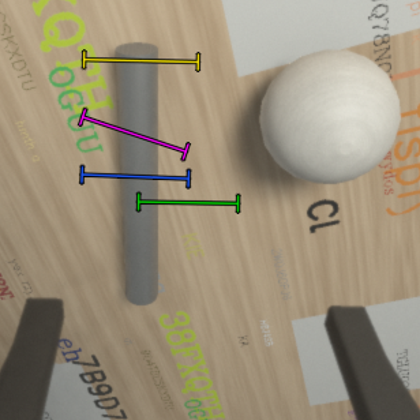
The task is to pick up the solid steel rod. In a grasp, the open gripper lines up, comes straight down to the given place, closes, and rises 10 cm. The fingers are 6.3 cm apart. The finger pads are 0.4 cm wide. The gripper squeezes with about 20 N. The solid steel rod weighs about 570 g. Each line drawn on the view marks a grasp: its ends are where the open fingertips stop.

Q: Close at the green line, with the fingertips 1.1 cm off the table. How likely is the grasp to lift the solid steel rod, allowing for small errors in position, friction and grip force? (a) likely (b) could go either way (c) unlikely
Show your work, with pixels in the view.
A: Open fingertips: [138, 201] and [238, 203]
Way in: a finger hits the solid steel rod at [136, 208].
Answer: c
